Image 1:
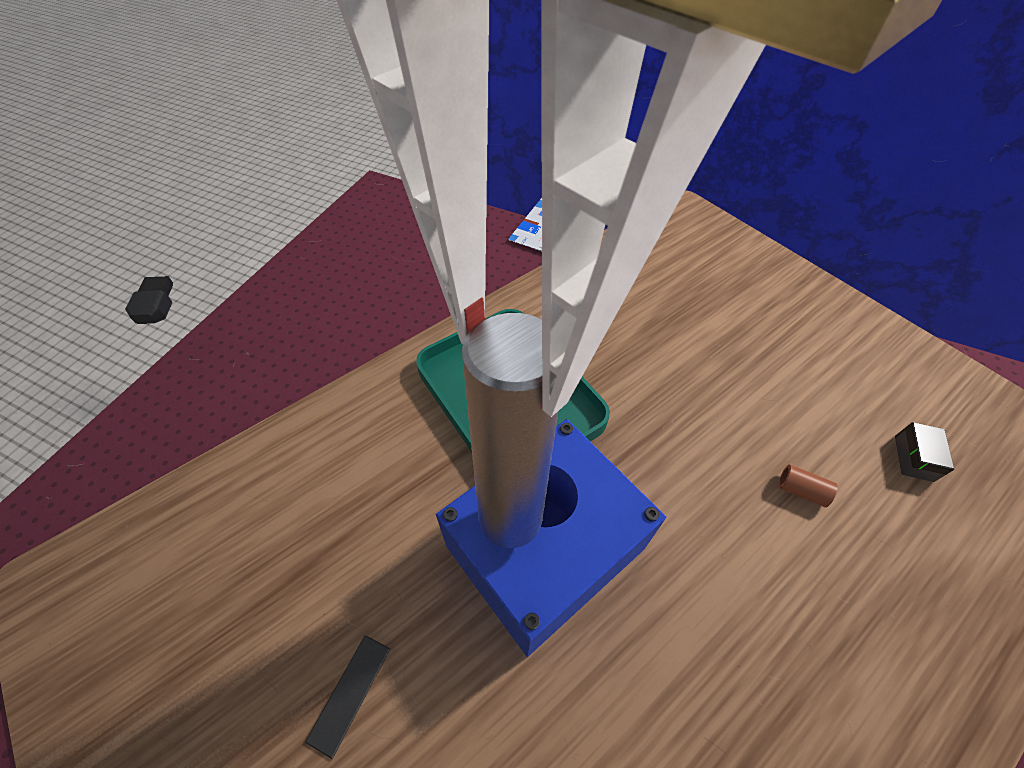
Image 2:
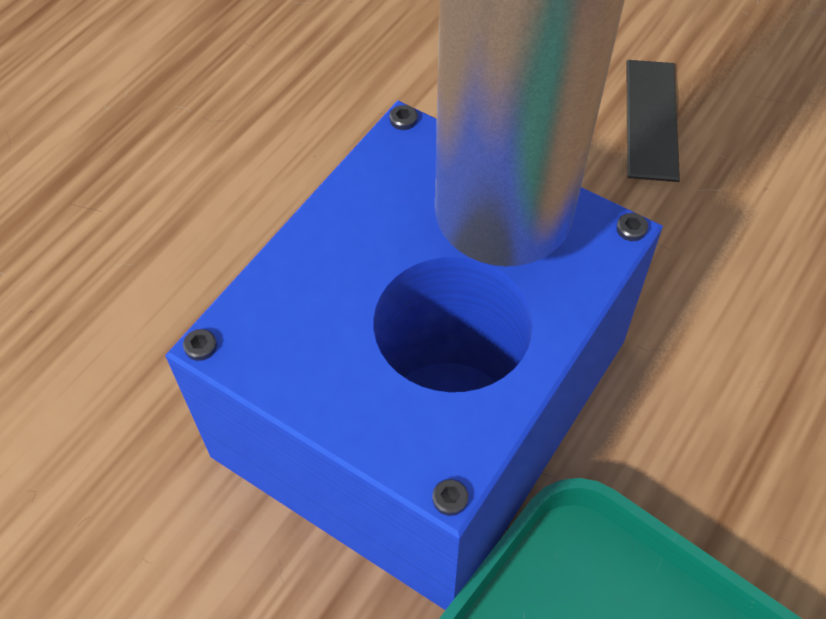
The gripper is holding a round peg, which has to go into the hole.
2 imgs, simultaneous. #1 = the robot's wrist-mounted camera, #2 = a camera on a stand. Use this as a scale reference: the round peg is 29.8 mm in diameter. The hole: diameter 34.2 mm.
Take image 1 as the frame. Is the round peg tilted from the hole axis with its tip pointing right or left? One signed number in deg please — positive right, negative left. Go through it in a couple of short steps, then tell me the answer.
Tip at [510, 518]
50 mm back along its center line: [511, 466]
If it were straight, that would be at [510, 472]
The difference has a component of 1.0 px right
At about 2.55 px/mm, that's 1.0 / 2.55 = 0.4 mm
Its tail end leans asin(0.4 / 50) = 0° that way
Answer: 0

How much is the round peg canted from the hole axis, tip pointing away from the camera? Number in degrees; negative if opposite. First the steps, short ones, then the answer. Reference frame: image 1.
If it were straight, the round peg would be seen about 20° from end-on
It's seen about 23° from end-on
Its tail end leans 23 - 20 = 3° away from the camera, so its tip points toward the camera
Answer: -3

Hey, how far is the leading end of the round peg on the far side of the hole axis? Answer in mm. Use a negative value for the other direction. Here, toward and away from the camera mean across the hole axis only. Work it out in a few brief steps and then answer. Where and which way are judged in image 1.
Image 1: tip at [510, 518], hole at [544, 494]
Image 2: tip at [503, 212], hole at [452, 321]
Let g be the gap along the axis, d the offset away from image 1's camera, and s the offset to the right in image 1
s ≈ -15.7 mm
In image 1 it looks -13.3 mm out along the axis: 0.39 g + 0.92 d + 0.07 s = -13.3
In image 2 it looks 24.2 mm out along the axis: 0.53 g - 0.81 d - 0.24 s = 24.2
Solving: g = 11.1 mm, d = -18.0 mm
Answer: -18.0
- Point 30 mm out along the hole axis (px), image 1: [547, 468]
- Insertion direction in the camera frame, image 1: [0.00, 0.58, 0.82]
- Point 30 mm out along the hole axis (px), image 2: [456, 238]
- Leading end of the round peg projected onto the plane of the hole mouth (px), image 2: [500, 242]
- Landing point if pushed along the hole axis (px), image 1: [510, 526]

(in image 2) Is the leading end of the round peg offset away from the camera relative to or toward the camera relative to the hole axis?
Away

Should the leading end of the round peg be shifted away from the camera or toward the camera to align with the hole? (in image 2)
Toward
